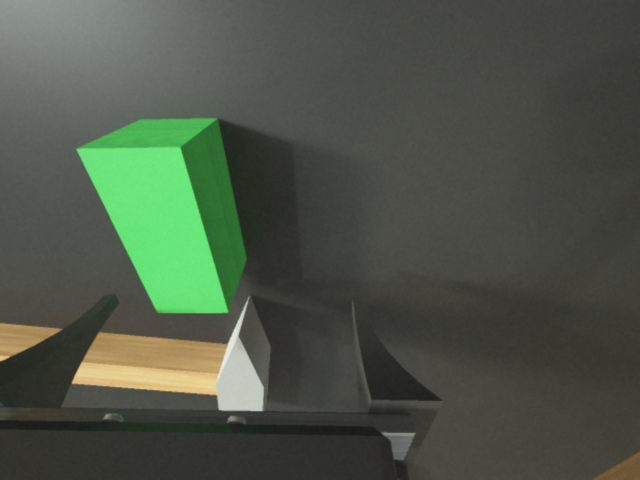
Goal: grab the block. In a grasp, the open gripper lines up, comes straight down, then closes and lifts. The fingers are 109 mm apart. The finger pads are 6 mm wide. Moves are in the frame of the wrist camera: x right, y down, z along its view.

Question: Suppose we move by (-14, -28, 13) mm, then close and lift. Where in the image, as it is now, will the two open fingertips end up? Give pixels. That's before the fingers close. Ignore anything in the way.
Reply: (106, 238) and (321, 242)

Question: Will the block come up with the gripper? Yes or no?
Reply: Yes
